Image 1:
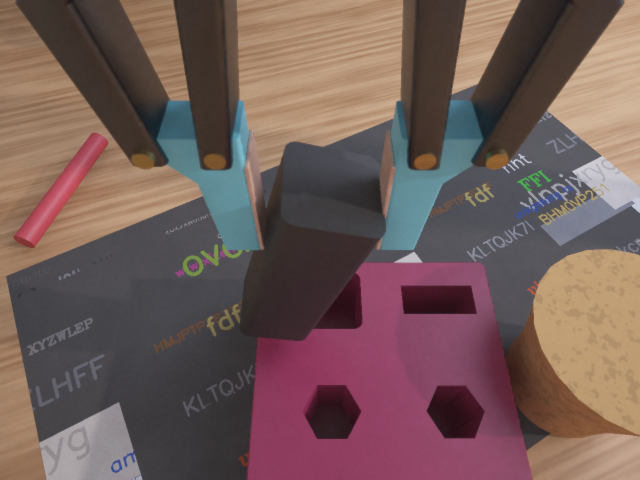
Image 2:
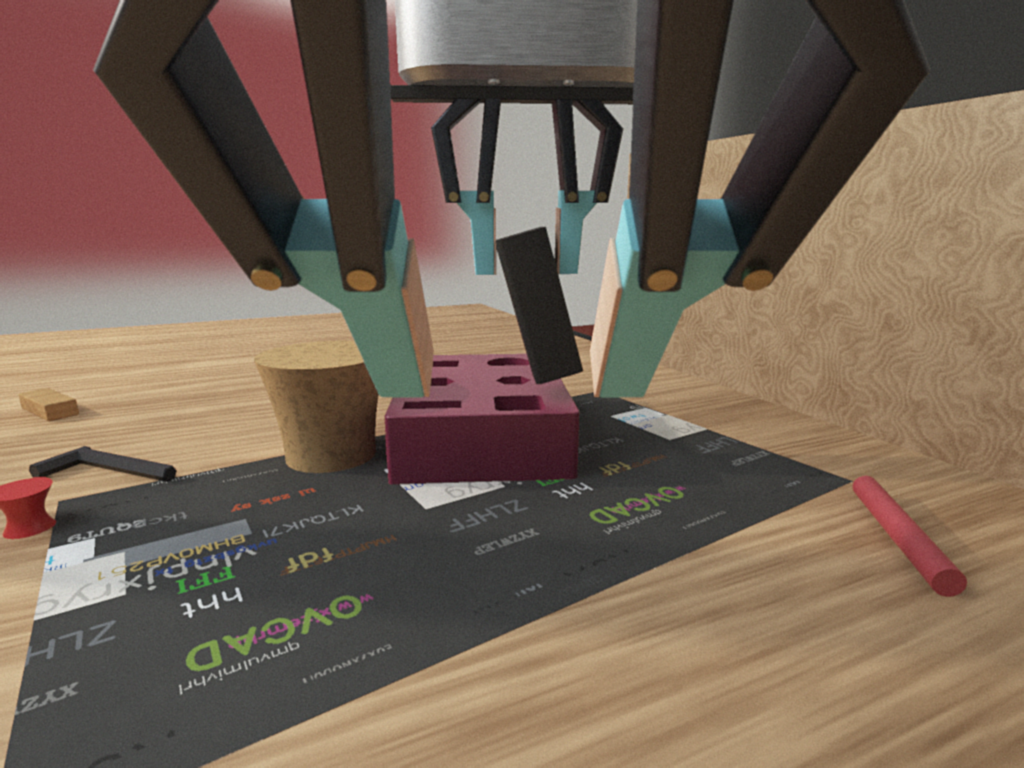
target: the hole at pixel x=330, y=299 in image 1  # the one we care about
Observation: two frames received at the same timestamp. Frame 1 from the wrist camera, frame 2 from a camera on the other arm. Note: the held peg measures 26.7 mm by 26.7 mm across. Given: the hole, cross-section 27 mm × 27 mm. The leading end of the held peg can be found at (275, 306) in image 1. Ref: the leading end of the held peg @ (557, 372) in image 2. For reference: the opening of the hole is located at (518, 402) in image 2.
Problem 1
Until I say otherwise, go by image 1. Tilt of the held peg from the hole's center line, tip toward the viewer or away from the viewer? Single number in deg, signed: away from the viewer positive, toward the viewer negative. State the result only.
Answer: 2
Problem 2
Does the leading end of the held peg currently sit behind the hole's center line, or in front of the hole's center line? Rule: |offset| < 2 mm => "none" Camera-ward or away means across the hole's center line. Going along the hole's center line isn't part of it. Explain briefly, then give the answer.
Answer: Image 1: tip at (275, 306), hole at (330, 299)
Image 2: tip at (557, 372), hole at (518, 402)
Let g be the gap along the axis, d the offset away from image 1's camera, and s the offset to the right in image 1
s ≈ -22.8 mm
In image 1 it looks -3.7 mm out along the axis: 0.42 g + 0.9 d + 0.12 s = -3.7
In image 2 it looks 16.7 mm out along the axis: 0.95 g - 0.3 d - 0.05 s = 16.7
Solving: g = 14.0 mm, d = -7.6 mm
Answer: In front
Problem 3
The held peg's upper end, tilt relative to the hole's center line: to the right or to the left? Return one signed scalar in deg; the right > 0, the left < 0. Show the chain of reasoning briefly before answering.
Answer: Tip at (275, 306)
50 mm back along its center line: (306, 243)
If it were straight, that would be at (261, 237)
The difference has a component of 44.5 px to the right
At about 3.3 px/mm, that's 44.5 / 3.3 = 13.5 mm
Its upper end leans asin(13.5 / 50) = 16° that way, so its tip points to the left
Answer: 16
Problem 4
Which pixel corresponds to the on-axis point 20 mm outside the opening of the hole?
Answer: (331, 278)
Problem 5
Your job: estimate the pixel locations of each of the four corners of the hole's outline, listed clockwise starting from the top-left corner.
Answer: (300, 272), (359, 272), (363, 329), (298, 329)
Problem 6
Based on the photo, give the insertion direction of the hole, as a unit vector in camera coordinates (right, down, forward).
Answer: [0.00, 0.54, 0.84]
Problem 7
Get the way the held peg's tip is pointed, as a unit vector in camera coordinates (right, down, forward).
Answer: [-0.27, 0.51, 0.82]
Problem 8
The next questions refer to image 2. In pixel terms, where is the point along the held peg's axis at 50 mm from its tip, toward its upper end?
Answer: (533, 285)
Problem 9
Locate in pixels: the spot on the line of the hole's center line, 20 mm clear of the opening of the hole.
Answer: (519, 367)
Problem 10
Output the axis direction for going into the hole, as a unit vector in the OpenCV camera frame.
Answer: [0.00, 0.96, 0.27]
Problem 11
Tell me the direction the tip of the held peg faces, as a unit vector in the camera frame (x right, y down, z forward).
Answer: [0.27, 0.92, 0.26]
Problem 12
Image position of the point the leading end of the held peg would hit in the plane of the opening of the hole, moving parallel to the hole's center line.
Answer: (556, 396)
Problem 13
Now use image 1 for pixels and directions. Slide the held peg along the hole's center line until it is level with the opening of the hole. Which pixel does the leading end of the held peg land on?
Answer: (278, 319)
